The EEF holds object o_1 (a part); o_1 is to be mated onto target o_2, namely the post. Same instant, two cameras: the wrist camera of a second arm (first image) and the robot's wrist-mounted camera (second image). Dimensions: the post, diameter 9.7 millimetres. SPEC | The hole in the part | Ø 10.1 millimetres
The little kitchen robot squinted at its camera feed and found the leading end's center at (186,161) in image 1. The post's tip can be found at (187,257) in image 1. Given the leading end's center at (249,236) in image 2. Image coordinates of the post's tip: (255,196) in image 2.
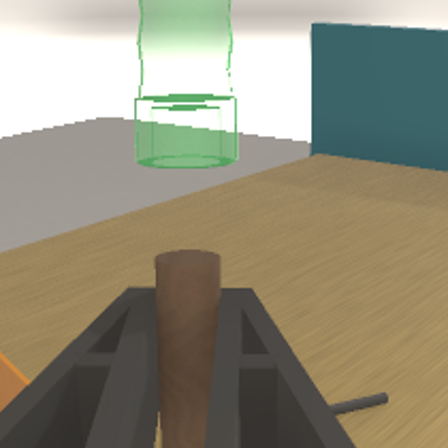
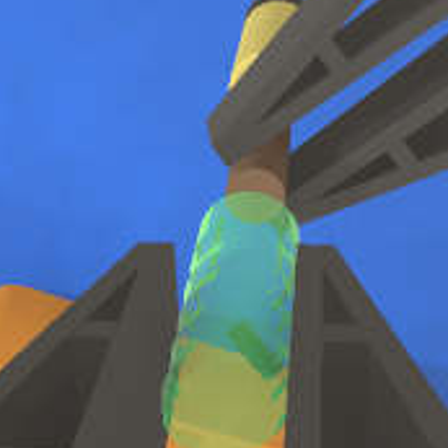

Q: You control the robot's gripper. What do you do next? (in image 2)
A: It's lined up and straight, so slide it straight on.
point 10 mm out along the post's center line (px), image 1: (186,190)
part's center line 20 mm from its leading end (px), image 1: (185,23)
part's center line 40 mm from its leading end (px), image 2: (228,386)
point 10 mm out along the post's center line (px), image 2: (251,223)
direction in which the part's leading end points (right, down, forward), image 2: [0.02, -0.35, 0.94]
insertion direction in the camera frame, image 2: [0.02, -0.35, 0.94]
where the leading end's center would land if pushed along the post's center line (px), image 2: (255,196)
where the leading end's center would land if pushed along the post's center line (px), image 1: (187,257)
